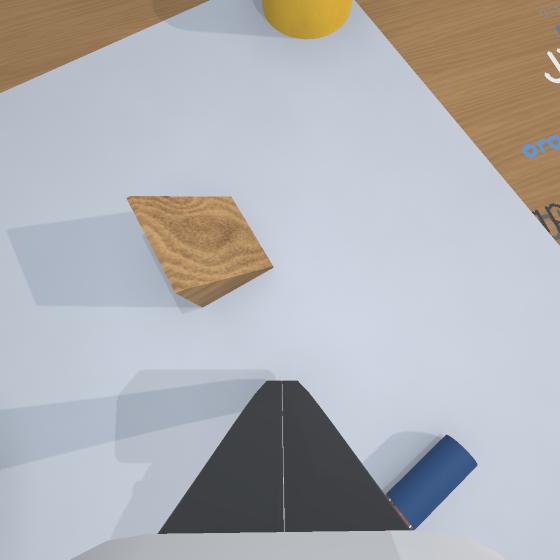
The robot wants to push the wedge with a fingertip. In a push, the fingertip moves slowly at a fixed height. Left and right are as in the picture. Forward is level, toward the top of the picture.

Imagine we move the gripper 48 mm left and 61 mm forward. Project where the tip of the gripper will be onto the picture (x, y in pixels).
(194, 273)

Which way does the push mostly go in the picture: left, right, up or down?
up

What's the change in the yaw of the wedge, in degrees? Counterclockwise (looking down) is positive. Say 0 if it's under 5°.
-30

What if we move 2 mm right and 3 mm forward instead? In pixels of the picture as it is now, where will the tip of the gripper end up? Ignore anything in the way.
(286, 385)

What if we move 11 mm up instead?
(282, 394)
